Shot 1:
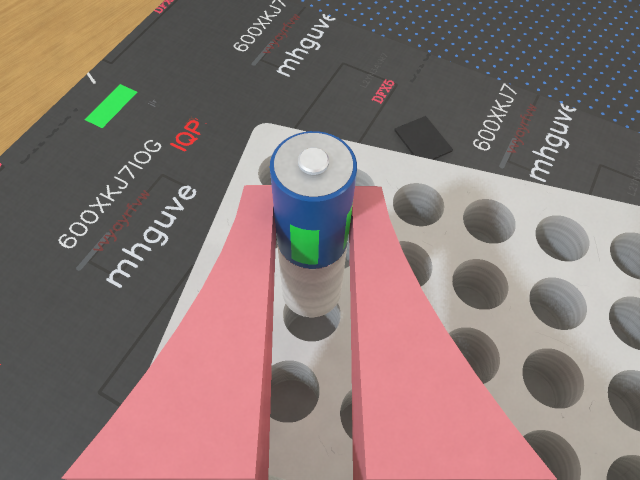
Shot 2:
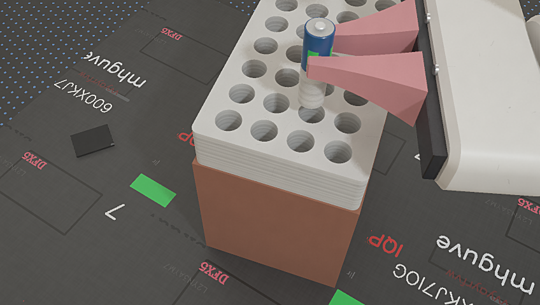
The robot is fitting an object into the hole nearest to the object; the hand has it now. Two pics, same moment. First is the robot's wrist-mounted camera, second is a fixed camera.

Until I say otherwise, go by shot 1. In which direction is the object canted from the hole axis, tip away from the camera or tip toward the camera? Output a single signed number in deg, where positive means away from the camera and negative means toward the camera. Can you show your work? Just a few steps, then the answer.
If it were straight, the object would be seen about 24° from end-on
It's seen about 24° from end-on
Its rear end leans 24 - 24 = 0°
So: 0

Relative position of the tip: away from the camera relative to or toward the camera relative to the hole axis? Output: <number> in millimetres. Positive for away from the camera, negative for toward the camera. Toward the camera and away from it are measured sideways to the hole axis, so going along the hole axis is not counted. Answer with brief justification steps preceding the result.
Shot 1: tip at [311, 290], hole at [311, 313]
Shot 2: tip at [310, 99], hole at [311, 112]
Let g be the gap along the axis, d the offset away from shot 1's camera, and s the offset to the right in shot 1
s ≈ -0.1 mm
In shot 1 it looks 5.7 mm out along the axis: 0.37 g + 0.93 d = 5.7
In shot 2 it looks 7.2 mm out along the axis: 0.64 g - 0.07 d + 0.77 s = 7.2
Solving: g = 11.5 mm, d = 1.5 mm
So: 1.5

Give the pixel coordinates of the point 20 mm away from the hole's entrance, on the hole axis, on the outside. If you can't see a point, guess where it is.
[312, 280]

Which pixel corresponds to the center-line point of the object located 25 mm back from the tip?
[312, 239]

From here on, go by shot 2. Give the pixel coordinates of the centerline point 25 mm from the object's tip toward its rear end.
[315, 65]

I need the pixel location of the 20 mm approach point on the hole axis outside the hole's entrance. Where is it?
[314, 88]

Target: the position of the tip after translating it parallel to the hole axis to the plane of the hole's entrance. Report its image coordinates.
[308, 112]

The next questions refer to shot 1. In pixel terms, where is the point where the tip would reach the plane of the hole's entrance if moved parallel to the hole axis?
[311, 308]
